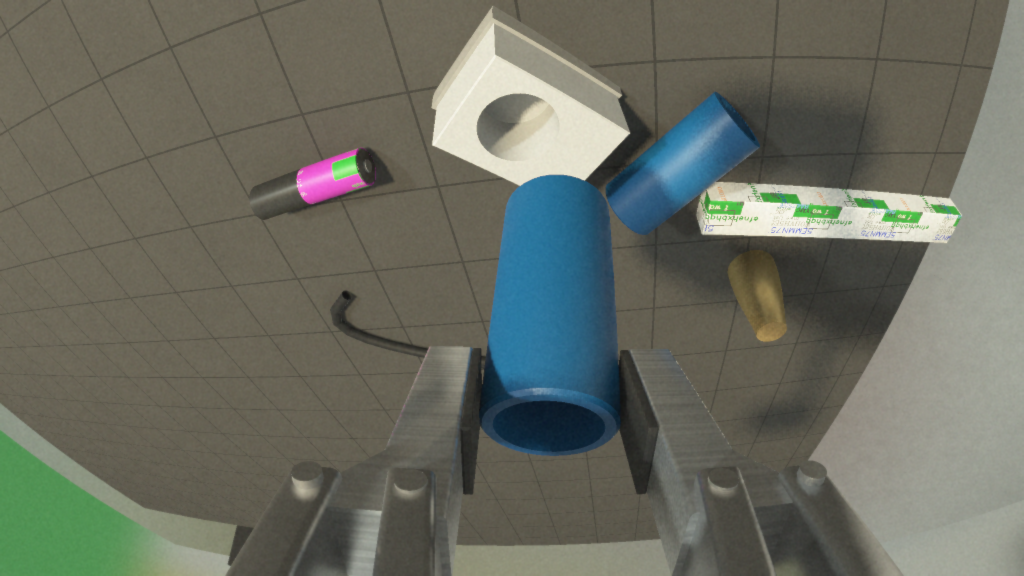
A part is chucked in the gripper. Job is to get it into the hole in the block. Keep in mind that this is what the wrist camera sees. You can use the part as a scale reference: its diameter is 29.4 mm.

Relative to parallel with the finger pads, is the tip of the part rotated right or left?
right
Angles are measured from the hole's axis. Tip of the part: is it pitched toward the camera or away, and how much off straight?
Away, 3°
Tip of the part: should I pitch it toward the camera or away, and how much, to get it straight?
Toward, 3°
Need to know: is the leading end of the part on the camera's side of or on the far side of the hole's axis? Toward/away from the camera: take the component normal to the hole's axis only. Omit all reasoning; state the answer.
camera's side
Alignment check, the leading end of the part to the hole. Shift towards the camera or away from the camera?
away
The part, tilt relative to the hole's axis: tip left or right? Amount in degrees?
7 degrees right
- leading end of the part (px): (557, 216)
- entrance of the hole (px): (518, 128)
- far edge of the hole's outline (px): (522, 160)
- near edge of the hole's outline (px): (513, 93)
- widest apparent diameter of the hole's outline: 83 px
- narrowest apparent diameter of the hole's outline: 67 px
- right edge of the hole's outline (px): (559, 123)
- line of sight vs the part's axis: 41 degrees
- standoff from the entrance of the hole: 51 mm
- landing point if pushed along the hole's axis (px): (542, 117)
